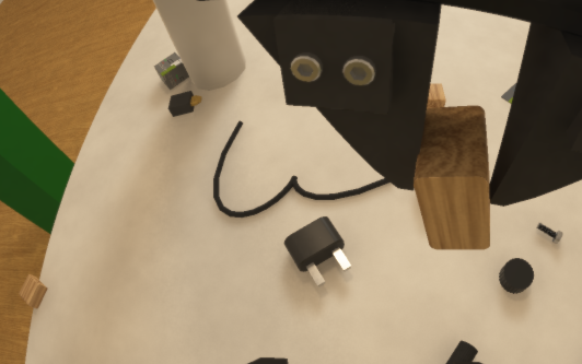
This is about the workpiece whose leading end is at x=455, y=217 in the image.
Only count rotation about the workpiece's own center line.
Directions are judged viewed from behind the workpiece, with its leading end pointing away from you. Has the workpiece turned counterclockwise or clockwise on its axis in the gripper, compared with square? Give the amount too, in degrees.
17 deg clockwise

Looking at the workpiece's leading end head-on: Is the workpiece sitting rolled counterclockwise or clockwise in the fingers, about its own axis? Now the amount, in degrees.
17 deg counterclockwise
